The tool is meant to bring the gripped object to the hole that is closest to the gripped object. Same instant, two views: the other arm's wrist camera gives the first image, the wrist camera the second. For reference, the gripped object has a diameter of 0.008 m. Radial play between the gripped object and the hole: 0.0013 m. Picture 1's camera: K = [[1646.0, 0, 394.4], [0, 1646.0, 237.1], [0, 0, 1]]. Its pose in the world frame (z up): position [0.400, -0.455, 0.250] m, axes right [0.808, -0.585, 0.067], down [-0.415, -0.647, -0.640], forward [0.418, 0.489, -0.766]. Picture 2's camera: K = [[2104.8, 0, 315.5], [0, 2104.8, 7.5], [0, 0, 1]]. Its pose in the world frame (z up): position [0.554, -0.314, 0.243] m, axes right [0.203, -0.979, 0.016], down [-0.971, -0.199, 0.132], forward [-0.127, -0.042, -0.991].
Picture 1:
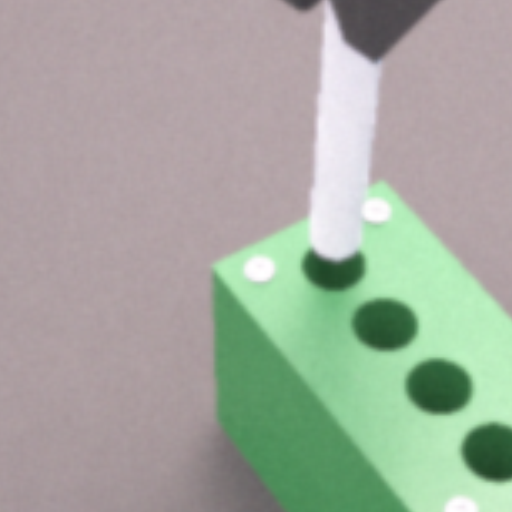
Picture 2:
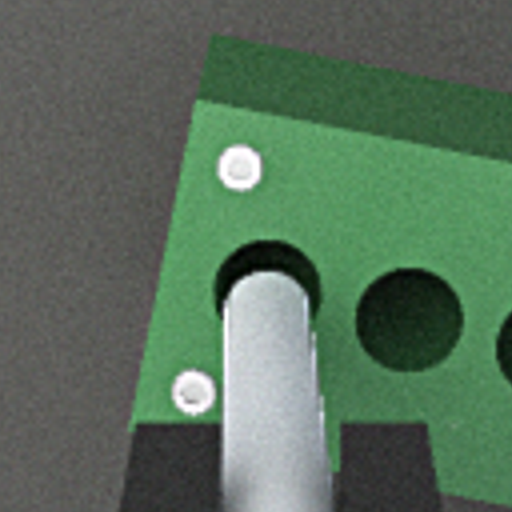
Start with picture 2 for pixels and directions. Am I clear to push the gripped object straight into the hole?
Yes. It's lined up and straight, so push it straight in.
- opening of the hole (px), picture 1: (334, 265)
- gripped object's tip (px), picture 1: (335, 240)
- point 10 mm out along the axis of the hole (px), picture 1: (336, 225)
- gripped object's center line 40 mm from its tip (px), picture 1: (351, 60)
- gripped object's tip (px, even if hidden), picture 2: (267, 310)
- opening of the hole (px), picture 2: (267, 292)
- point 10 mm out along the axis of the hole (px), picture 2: (266, 321)
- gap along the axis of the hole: 6.2 mm
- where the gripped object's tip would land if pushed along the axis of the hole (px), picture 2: (267, 293)
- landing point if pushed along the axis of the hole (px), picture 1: (333, 265)
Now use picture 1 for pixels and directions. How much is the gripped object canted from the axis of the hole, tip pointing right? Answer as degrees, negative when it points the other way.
-1
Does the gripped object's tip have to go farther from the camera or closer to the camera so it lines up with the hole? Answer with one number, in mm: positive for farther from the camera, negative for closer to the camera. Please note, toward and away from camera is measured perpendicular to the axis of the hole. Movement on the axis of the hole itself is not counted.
0.0
